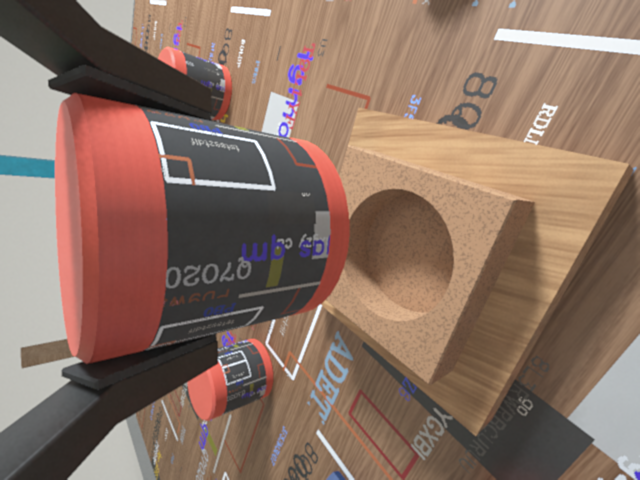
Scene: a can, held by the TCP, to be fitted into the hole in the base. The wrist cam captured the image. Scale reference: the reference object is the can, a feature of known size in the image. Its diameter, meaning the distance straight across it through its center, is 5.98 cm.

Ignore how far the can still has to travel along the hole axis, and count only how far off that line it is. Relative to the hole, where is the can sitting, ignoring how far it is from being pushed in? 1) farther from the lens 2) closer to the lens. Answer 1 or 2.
2
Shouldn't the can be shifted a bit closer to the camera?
No
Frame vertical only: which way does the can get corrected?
Toward the bottom
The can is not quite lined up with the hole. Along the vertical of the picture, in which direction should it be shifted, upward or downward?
Downward
